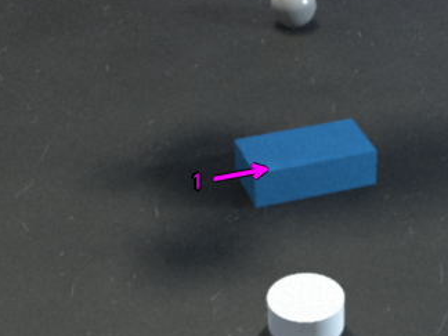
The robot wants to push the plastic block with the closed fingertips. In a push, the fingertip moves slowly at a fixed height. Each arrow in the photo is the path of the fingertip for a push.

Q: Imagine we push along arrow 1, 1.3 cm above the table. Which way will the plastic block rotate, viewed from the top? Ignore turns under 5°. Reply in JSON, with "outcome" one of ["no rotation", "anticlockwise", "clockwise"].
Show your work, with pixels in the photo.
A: The push goes from (215, 178) to (265, 169).
In the photo, it goes mostly right.
The center of mass is at (305, 161).
The push's line passes through the center of mass.
Pushing right, through the center of mass, slides it with almost no turn.
Answer: {"outcome": "no rotation"}
